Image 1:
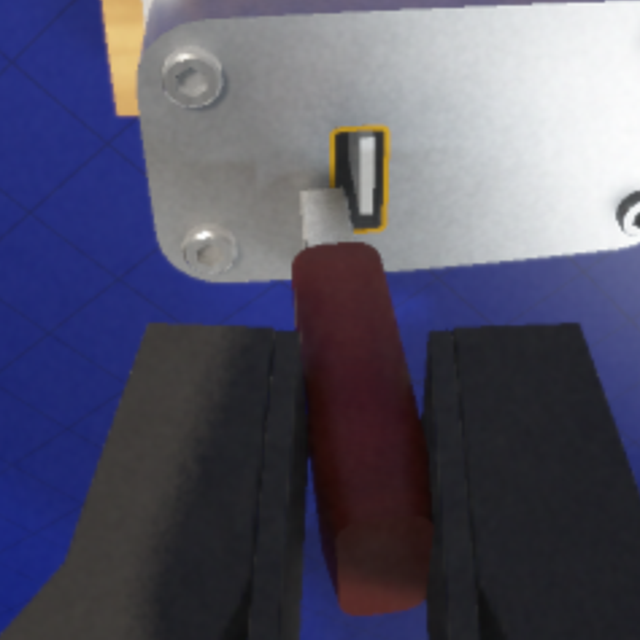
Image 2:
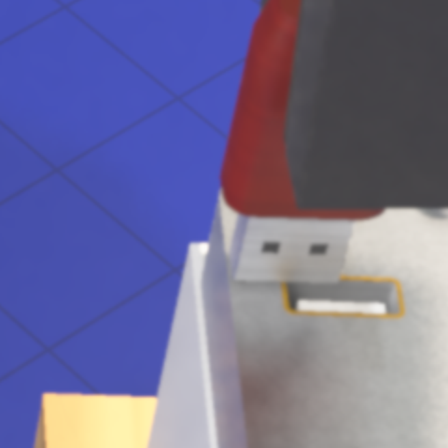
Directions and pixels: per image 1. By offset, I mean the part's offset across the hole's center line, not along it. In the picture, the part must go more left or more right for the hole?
More right
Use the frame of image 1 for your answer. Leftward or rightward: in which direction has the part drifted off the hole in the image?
Leftward
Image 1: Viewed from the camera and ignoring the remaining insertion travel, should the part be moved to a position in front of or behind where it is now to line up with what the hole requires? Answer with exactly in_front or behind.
in_front
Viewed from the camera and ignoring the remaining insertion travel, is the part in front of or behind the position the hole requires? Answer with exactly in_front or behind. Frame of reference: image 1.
behind
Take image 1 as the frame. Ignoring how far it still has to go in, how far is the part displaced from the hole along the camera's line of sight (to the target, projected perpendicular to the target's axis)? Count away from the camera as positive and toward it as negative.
+5.7 mm
